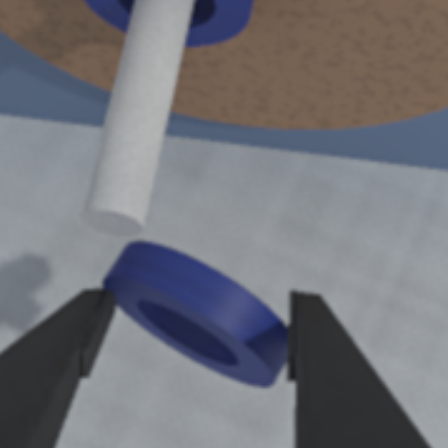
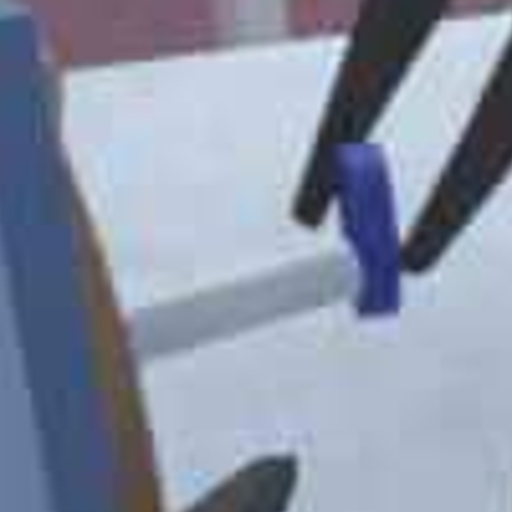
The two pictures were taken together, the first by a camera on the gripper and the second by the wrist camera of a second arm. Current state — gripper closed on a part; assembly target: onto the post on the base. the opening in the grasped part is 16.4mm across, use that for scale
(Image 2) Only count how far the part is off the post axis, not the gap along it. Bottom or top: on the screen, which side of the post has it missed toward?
top
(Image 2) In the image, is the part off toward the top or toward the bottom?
Top
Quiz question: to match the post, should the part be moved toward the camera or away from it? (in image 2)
Toward it
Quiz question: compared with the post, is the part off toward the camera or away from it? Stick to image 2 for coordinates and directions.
Away from it
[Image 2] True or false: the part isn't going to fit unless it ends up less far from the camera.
True
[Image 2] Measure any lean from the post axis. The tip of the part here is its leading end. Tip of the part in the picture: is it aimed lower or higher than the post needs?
higher
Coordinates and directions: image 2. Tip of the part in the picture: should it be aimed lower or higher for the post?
lower
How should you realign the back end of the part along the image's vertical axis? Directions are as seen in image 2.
Tilt it up
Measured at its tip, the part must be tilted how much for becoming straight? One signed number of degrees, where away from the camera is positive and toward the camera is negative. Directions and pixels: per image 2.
-19°
